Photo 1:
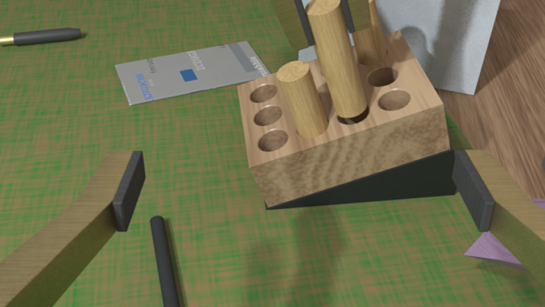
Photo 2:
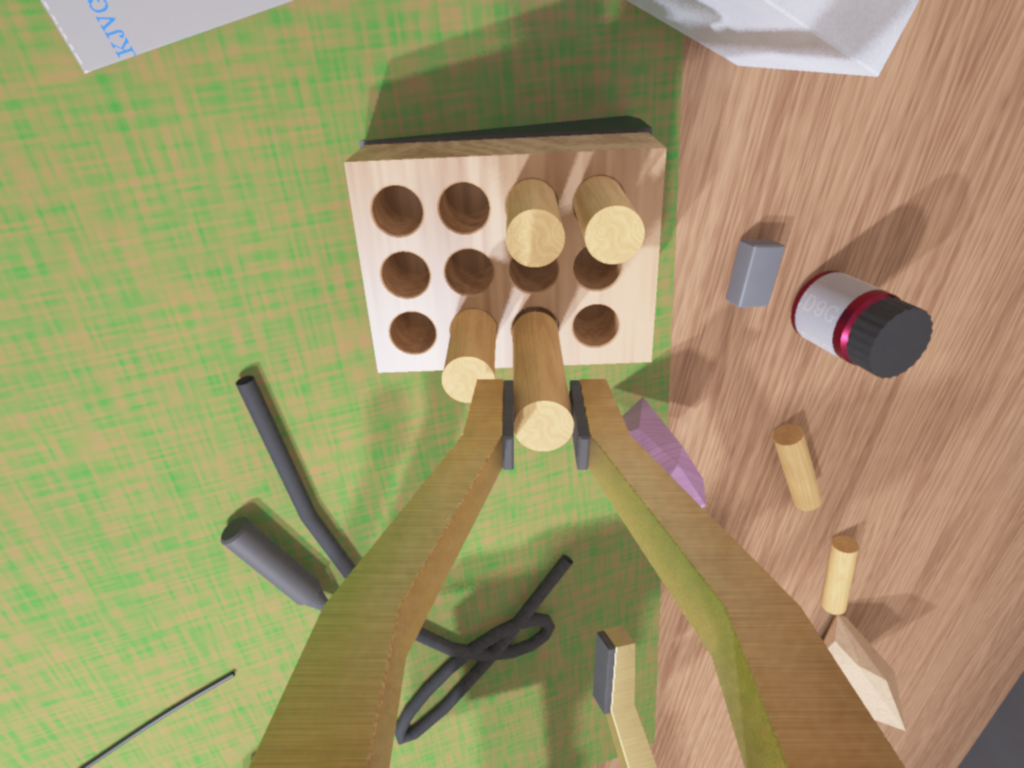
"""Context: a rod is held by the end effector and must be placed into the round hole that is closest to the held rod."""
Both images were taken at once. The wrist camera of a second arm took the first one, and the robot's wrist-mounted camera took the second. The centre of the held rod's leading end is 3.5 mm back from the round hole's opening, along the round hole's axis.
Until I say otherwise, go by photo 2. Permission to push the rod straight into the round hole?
Yes. It's lined up and straight, so push it straight in.
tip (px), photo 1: [351, 107]
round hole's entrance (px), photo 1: [352, 113]
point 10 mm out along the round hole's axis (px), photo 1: [347, 95]
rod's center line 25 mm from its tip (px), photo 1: [338, 61]
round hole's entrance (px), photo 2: [534, 328]
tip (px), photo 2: [535, 333]
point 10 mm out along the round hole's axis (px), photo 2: [536, 342]
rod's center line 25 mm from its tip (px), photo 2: [538, 372]
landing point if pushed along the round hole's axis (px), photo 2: [534, 328]
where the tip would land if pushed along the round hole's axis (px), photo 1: [352, 113]
